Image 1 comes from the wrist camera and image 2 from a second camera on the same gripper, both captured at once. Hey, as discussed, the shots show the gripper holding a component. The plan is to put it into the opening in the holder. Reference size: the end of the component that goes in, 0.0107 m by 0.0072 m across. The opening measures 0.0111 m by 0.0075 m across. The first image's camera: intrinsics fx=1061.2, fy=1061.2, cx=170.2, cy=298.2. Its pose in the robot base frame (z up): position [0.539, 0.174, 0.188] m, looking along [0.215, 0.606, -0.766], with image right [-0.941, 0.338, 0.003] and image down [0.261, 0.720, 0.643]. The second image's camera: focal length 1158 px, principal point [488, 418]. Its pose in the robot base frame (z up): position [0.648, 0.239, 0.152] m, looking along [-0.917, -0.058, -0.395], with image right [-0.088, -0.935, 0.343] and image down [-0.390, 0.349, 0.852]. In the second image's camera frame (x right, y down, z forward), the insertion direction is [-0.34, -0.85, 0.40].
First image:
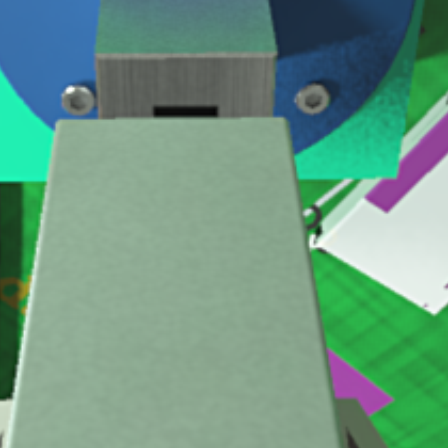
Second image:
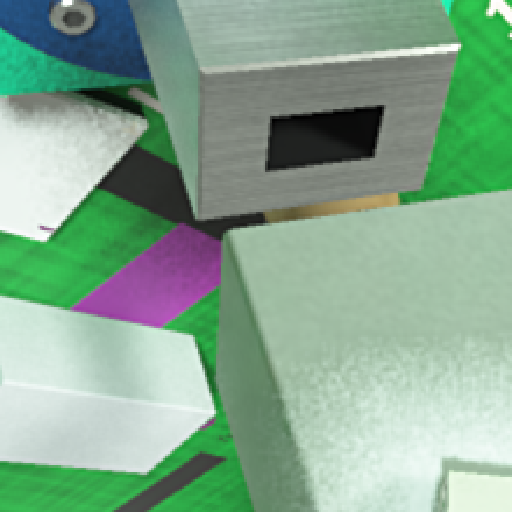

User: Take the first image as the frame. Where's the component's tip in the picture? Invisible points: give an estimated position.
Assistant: [172, 201]
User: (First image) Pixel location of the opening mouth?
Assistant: [185, 146]
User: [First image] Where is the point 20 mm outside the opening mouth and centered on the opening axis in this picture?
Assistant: [188, 250]
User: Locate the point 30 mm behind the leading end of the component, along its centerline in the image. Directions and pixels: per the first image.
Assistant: [174, 397]
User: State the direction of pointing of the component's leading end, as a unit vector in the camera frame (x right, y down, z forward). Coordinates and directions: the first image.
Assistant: [0.00, -0.64, 0.77]
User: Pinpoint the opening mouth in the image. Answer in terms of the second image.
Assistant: [324, 138]
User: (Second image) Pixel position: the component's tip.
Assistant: [362, 221]
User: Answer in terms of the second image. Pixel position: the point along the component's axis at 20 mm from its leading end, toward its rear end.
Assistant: [434, 410]
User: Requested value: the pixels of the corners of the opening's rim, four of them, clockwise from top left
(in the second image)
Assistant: [269, 116], [385, 104], [374, 158], [264, 172]
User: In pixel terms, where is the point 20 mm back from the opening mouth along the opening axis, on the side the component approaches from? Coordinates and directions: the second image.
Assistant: [390, 310]
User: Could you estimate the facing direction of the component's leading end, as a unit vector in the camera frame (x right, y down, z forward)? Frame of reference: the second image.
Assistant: [-0.34, -0.85, 0.40]
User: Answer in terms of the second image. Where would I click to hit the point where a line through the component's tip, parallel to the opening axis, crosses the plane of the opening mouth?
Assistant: [326, 127]
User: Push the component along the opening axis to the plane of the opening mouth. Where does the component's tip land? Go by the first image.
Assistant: [172, 147]
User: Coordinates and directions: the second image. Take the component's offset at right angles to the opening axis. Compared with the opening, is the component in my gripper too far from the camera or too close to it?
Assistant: It's too close to the camera.
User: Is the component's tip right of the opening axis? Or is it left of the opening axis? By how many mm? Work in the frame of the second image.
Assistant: Right, 1 mm
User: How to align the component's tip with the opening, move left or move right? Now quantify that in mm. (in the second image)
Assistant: Left, 1 mm
